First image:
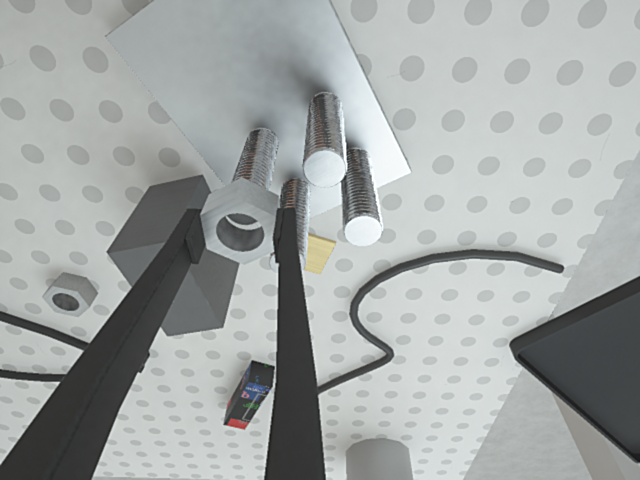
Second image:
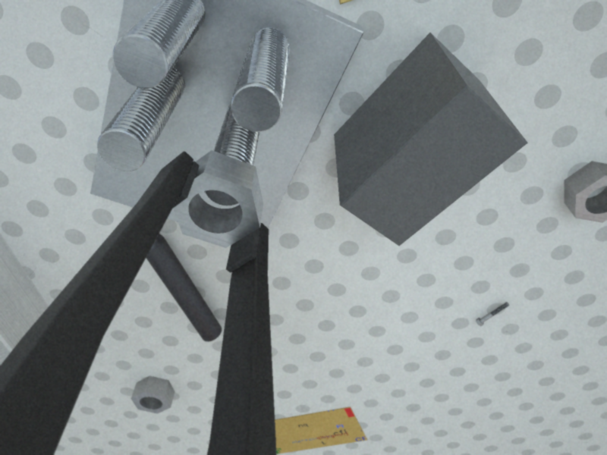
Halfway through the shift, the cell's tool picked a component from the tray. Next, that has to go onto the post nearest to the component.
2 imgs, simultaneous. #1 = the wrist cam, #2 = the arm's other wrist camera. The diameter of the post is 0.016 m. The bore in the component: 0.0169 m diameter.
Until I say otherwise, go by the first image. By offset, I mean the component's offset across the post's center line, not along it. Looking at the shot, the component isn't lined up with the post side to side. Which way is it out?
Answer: Right
